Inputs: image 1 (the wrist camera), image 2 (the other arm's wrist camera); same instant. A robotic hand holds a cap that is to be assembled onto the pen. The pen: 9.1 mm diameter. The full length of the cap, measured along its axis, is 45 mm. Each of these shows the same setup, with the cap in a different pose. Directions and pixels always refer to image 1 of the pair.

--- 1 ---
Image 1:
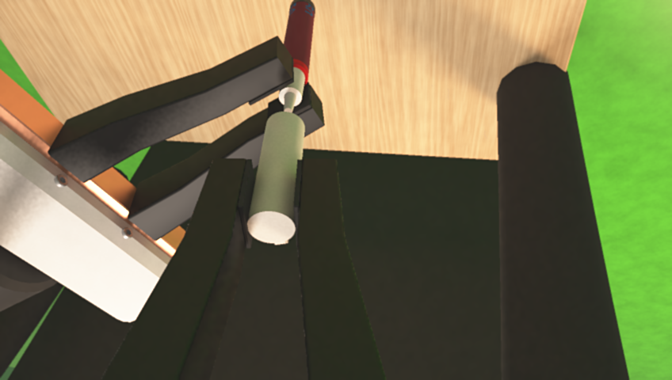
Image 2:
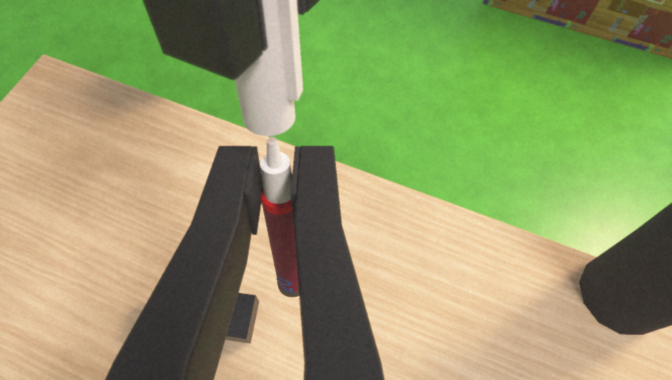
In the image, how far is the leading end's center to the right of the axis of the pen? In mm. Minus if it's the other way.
-0.1
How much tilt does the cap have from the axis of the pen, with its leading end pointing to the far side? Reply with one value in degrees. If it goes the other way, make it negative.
0
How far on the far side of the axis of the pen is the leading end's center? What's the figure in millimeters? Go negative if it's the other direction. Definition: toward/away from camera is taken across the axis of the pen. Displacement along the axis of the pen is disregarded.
0.5
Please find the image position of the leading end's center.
[285, 127]
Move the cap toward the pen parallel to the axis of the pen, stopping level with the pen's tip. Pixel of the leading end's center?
[287, 112]

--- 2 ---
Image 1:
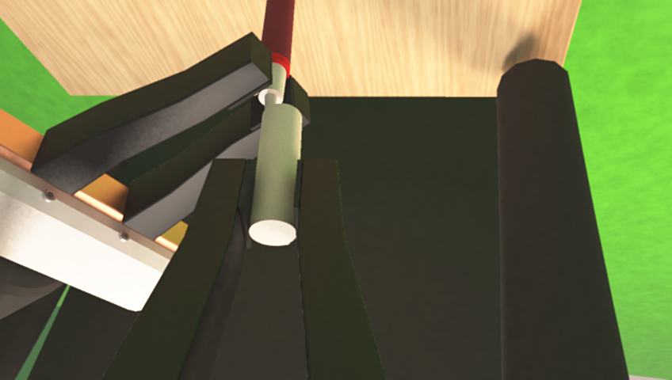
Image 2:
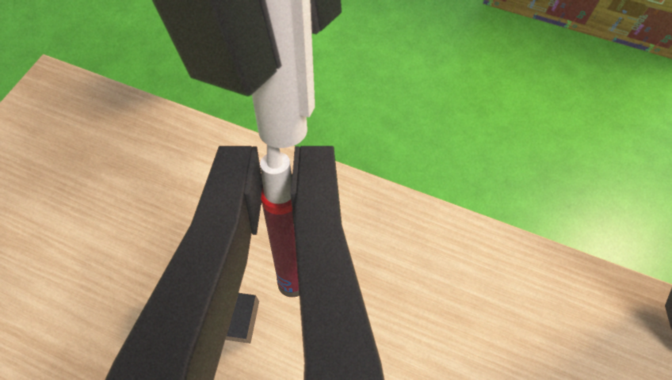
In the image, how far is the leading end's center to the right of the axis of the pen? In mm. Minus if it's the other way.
4.3
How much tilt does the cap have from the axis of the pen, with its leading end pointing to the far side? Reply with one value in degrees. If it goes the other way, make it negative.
0
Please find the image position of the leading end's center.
[282, 117]
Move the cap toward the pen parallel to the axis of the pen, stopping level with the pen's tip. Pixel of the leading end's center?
[282, 116]

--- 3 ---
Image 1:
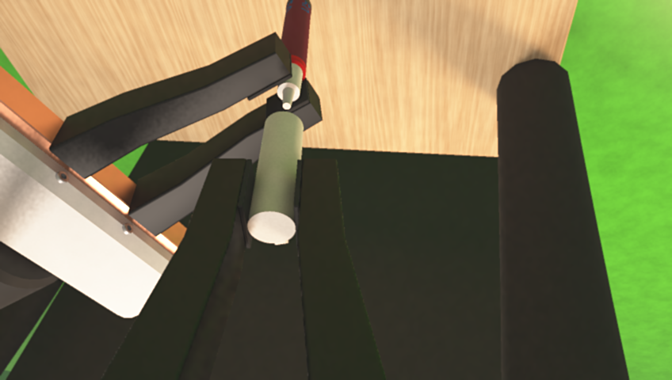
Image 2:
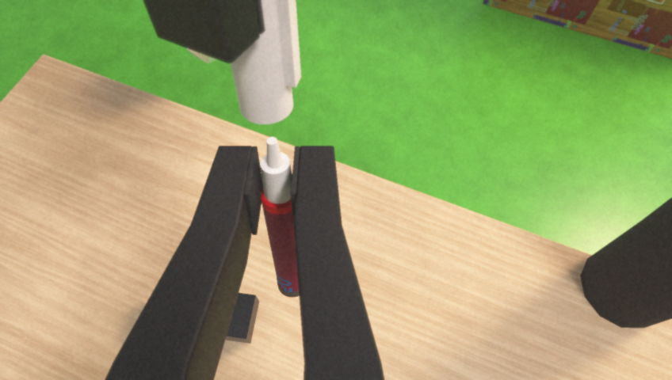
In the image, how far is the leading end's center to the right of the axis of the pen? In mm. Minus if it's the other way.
0.0
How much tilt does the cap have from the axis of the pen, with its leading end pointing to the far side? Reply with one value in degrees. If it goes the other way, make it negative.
0
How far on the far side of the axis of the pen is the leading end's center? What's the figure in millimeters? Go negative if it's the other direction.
0.0
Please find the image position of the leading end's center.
[284, 126]
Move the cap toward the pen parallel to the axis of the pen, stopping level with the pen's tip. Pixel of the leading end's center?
[286, 106]

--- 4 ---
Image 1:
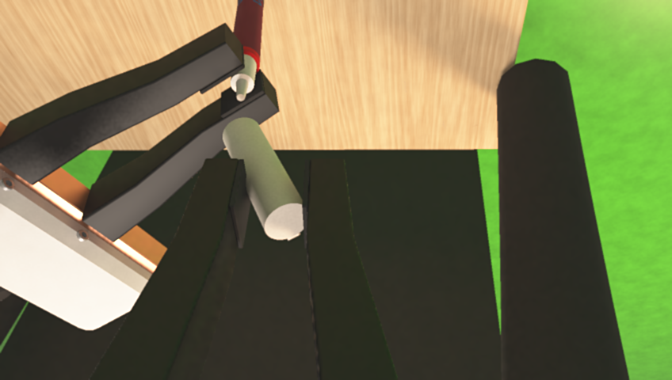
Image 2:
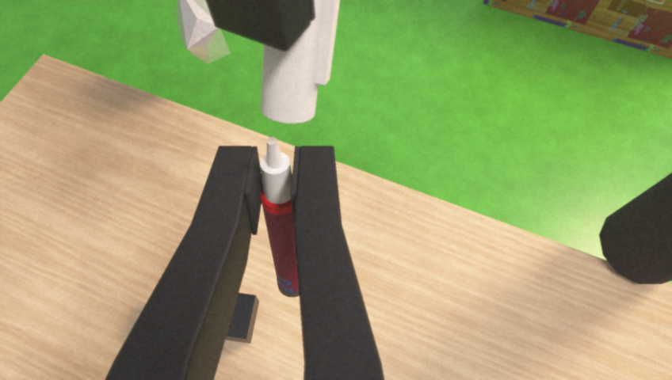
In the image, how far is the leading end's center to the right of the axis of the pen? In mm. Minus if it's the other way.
1.5
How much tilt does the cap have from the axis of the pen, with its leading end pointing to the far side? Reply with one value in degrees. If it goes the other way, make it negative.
6
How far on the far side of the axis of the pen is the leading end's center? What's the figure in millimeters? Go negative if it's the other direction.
5.8
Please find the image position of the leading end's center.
[241, 133]
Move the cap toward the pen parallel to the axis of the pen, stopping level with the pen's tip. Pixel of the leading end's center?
[243, 111]

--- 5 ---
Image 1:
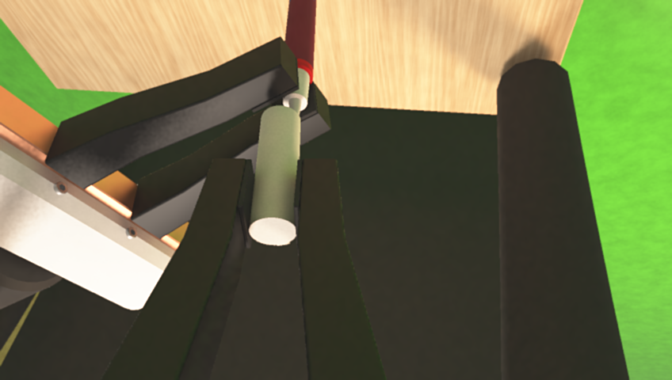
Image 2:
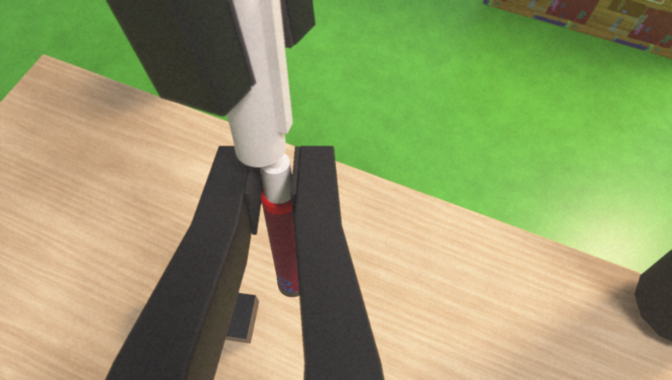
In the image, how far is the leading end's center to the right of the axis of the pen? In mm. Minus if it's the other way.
-4.2
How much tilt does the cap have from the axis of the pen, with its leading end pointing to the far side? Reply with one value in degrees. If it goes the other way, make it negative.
2
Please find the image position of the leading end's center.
[280, 119]
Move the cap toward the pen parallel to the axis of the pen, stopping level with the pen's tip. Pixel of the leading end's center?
[281, 119]

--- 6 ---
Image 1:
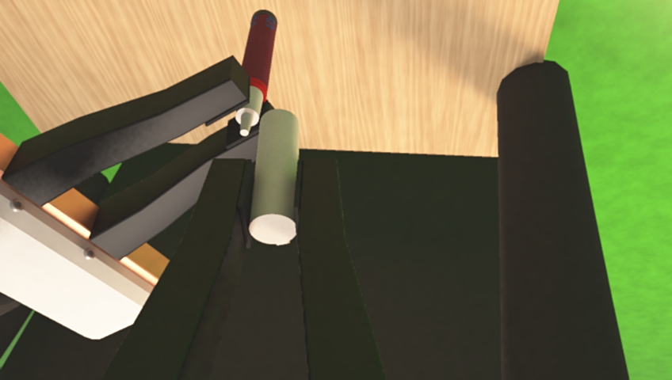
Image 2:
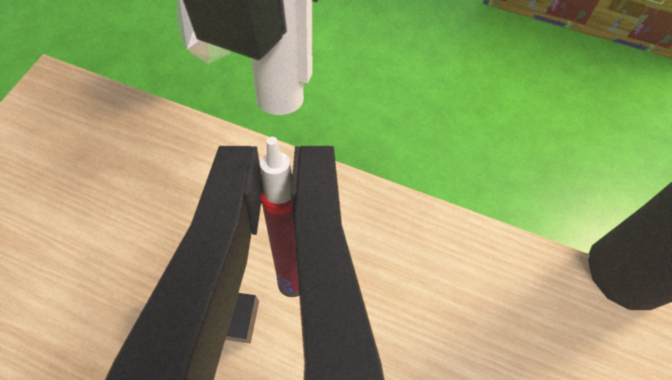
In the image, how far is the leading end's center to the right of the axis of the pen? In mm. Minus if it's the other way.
11.2
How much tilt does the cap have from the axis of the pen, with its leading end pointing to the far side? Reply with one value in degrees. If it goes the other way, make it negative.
-1
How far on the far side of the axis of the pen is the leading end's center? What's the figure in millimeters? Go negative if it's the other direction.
-7.9
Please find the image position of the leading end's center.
[279, 123]
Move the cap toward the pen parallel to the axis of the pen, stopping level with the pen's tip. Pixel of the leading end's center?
[280, 120]
